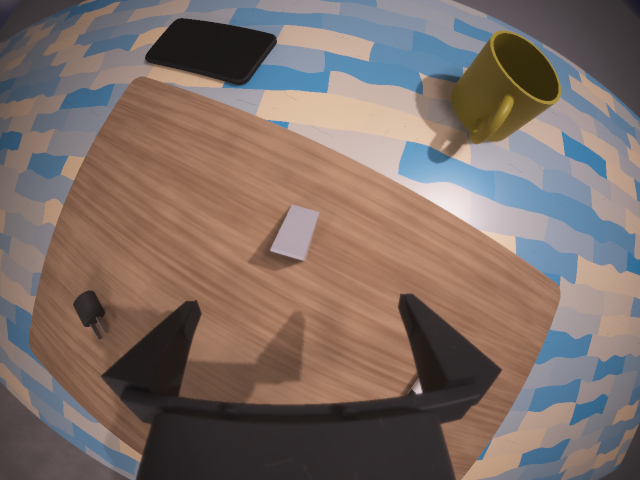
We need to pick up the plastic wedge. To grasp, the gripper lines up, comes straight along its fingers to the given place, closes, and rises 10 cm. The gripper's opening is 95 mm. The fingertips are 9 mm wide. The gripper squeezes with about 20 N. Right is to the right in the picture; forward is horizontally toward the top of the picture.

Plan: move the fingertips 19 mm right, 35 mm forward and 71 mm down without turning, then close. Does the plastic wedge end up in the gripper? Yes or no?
Yes
